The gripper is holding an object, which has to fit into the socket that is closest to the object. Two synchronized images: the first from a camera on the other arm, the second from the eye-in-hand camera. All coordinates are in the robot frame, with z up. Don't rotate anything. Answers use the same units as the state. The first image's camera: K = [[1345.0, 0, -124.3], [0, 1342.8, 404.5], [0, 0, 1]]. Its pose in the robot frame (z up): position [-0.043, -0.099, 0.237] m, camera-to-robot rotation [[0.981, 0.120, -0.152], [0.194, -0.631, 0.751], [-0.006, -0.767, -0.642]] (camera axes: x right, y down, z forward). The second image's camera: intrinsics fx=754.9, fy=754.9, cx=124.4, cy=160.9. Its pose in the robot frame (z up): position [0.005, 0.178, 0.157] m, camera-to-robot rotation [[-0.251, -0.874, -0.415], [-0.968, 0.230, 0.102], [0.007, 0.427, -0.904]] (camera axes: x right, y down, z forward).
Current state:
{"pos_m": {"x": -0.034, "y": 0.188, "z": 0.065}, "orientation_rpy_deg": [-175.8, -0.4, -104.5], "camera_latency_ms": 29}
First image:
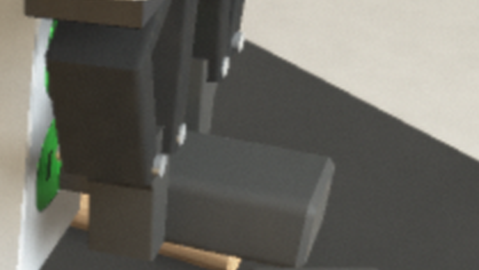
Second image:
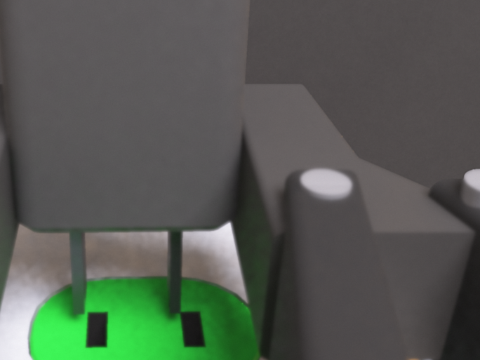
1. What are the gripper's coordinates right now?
{"x": -0.034, "y": 0.188, "z": 0.065}
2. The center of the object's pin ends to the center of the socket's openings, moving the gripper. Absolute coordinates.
{"x": -0.036, "y": 0.186, "z": 0.068}
